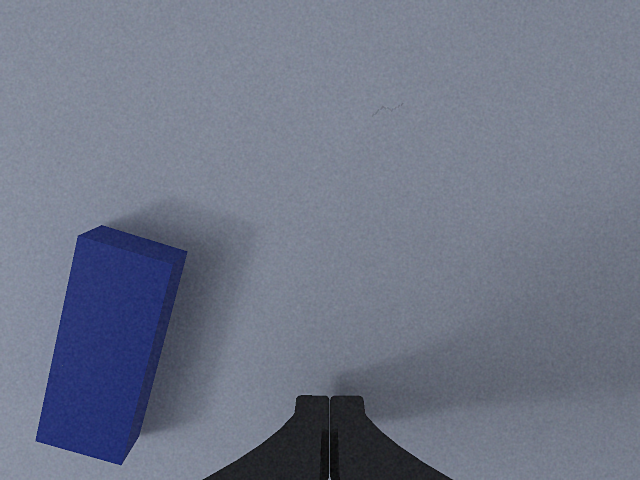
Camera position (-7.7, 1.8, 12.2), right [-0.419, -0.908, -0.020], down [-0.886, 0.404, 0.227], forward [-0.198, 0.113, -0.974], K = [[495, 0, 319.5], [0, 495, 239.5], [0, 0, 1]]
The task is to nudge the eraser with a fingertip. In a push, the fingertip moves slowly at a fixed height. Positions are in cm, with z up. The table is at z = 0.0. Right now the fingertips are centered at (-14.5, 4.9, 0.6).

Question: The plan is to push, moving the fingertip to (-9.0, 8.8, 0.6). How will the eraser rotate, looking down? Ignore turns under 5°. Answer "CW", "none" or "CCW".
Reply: CCW
